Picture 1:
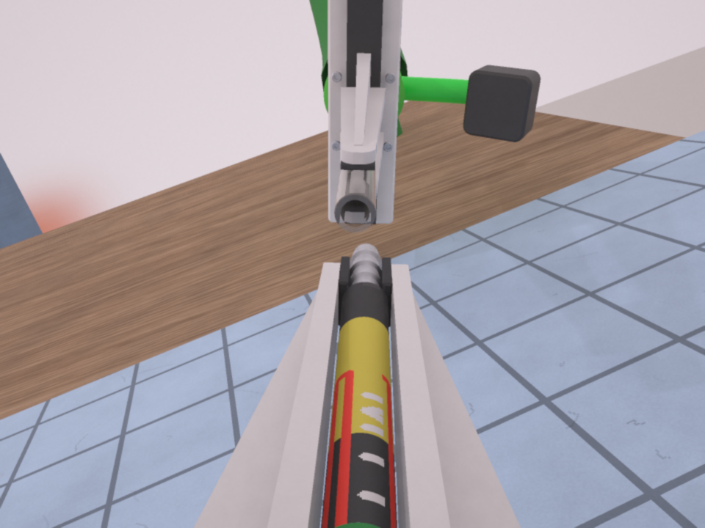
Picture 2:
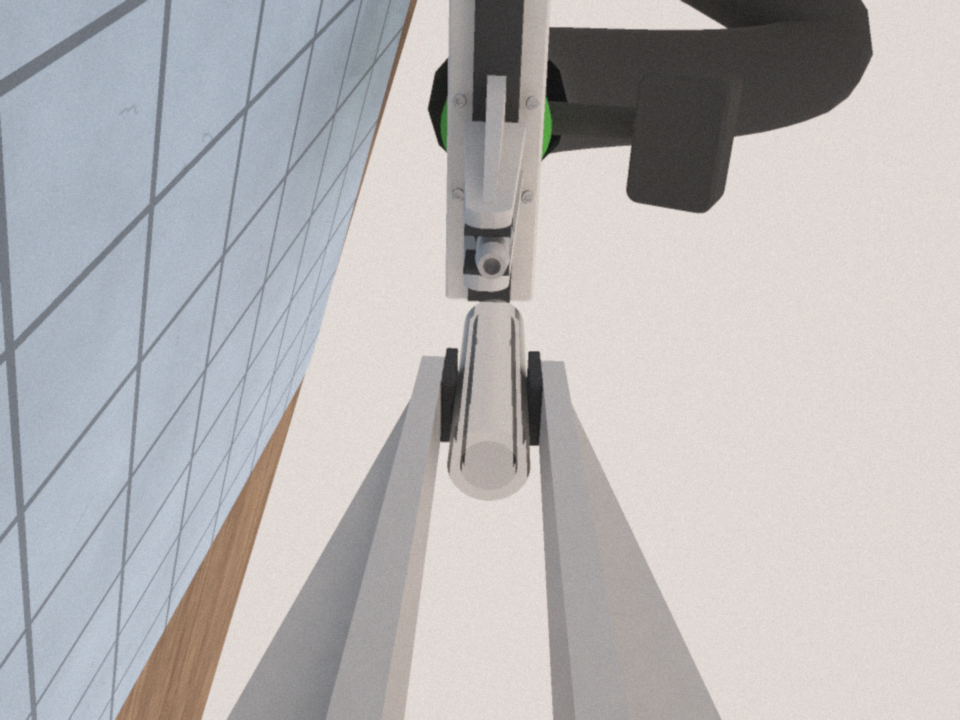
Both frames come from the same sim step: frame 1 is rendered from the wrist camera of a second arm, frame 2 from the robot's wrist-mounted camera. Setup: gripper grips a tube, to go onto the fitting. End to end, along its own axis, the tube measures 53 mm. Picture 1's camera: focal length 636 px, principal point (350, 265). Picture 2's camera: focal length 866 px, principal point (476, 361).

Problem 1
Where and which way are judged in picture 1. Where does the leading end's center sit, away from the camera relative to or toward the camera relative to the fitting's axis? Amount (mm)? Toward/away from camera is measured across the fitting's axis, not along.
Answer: Toward, 1 mm

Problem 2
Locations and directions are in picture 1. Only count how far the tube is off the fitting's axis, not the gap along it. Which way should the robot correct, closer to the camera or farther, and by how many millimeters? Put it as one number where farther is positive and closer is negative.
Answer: +1 mm

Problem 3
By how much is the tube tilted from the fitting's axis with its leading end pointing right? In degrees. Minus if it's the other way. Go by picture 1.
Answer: 0

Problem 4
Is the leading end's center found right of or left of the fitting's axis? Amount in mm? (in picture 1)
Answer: Left, 4 mm

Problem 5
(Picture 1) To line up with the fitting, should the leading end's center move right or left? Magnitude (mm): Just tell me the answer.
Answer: Right, 4 mm

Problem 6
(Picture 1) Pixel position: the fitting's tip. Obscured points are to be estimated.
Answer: (366, 254)

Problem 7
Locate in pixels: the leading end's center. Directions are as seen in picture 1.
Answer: (355, 213)

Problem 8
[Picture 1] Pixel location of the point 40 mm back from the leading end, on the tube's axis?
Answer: (358, 173)

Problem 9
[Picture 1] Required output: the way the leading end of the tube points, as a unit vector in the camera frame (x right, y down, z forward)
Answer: [-0.03, 0.42, -0.90]

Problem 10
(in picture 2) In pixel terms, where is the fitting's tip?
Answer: (491, 266)

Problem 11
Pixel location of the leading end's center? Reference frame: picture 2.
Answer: (494, 327)

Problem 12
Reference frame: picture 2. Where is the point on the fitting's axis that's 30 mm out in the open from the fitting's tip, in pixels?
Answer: (489, 316)

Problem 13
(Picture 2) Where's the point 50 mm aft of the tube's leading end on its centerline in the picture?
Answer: (489, 456)

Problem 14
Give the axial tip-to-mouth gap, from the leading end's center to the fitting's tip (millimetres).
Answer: 27 mm

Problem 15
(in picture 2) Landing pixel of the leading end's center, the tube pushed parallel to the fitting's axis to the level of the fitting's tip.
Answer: (495, 281)

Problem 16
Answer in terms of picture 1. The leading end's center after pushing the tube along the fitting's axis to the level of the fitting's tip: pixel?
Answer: (352, 250)

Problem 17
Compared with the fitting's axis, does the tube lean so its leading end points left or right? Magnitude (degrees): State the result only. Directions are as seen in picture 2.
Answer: 0°
